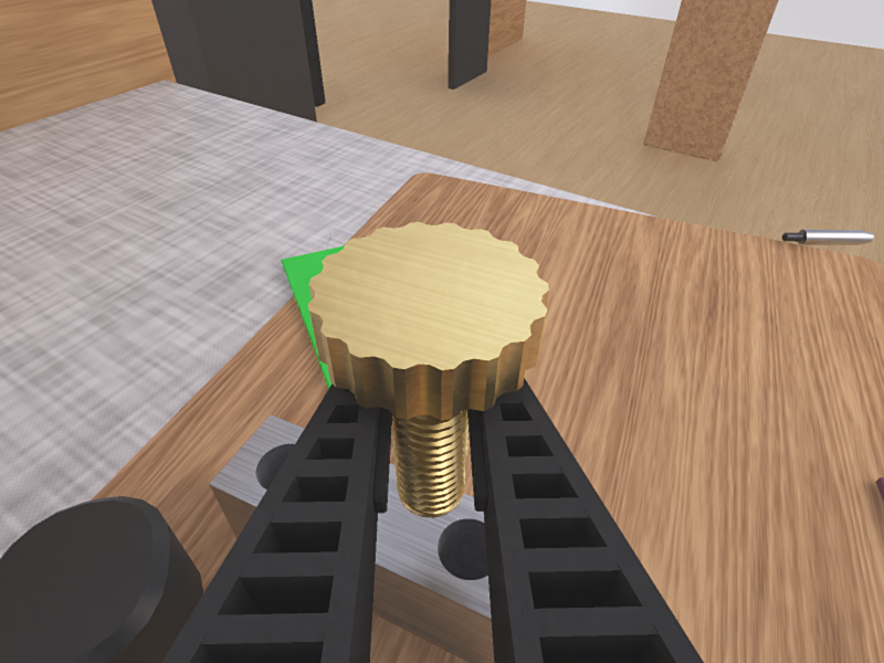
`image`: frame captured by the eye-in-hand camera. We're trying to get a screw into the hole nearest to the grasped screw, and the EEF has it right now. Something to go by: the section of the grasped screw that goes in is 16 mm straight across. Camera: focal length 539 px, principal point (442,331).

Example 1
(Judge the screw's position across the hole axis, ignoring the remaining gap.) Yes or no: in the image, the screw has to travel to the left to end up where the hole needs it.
No

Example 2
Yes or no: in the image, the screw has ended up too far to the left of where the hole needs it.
Yes
